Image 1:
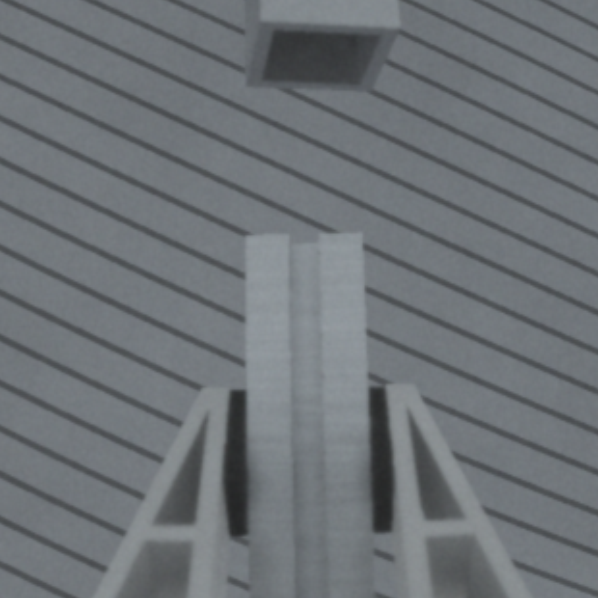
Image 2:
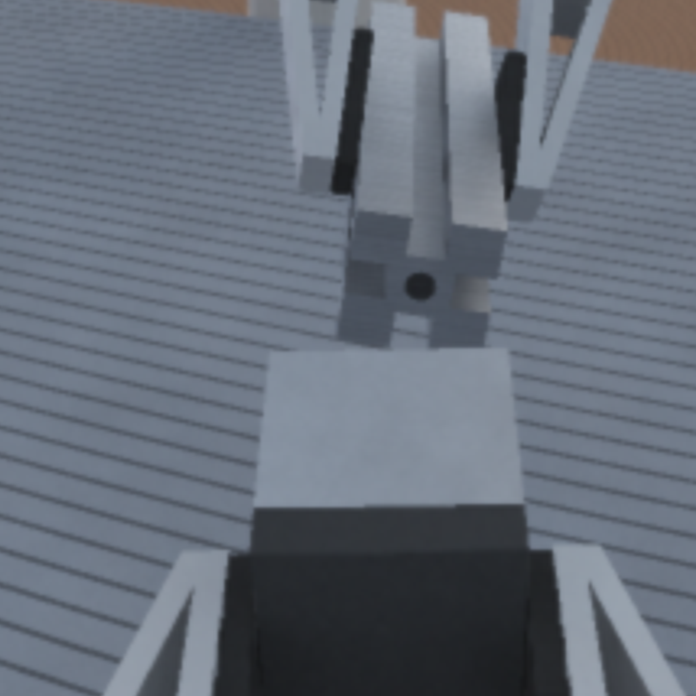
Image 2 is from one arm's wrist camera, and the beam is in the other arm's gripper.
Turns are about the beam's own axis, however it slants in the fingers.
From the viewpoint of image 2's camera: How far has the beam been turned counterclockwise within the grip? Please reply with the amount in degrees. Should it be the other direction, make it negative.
0
